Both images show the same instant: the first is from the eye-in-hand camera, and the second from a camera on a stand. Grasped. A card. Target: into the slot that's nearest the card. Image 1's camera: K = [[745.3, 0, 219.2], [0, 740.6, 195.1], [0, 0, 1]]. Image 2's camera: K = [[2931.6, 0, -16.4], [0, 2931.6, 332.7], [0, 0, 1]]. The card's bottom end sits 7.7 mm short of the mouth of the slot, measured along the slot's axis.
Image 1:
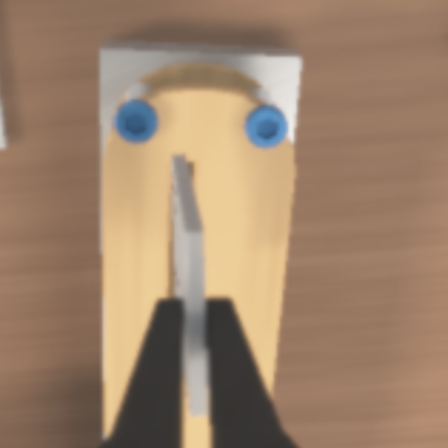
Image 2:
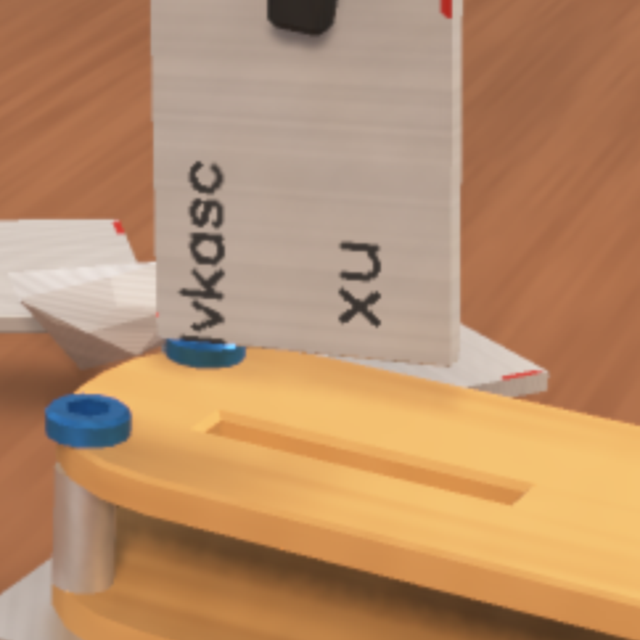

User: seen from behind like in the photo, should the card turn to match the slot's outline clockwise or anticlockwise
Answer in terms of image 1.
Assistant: clockwise
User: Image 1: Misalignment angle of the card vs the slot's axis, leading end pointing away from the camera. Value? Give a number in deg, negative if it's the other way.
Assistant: +5
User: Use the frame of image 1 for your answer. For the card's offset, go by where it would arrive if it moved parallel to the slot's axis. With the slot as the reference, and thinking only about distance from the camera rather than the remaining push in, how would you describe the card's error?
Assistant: Closer to the camera than the target
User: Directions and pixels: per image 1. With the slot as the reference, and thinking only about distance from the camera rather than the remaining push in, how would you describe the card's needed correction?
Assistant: Further from the camera
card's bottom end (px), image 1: (180, 228)
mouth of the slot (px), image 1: (180, 234)
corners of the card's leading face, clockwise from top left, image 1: (171, 153), (185, 153), (188, 297), (175, 298)
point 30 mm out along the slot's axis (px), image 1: (179, 338)
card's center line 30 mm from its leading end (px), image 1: (195, 320)
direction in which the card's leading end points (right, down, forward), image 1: [-0.11, -0.32, 0.94]
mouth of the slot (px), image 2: (359, 455)
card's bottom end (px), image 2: (305, 349)
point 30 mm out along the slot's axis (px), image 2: (385, 79)
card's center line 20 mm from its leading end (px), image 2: (303, 92)
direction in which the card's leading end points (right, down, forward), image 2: [0.03, 0.97, 0.26]
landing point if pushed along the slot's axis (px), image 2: (299, 442)
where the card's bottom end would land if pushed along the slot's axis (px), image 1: (180, 207)
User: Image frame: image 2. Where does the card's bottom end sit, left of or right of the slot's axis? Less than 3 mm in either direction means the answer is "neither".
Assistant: left
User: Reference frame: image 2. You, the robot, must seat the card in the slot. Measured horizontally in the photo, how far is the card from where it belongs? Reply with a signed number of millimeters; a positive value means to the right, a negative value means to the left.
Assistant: -4.7 mm
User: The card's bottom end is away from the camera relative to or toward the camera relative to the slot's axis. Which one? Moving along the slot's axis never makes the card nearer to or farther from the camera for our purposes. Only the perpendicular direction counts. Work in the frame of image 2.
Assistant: away
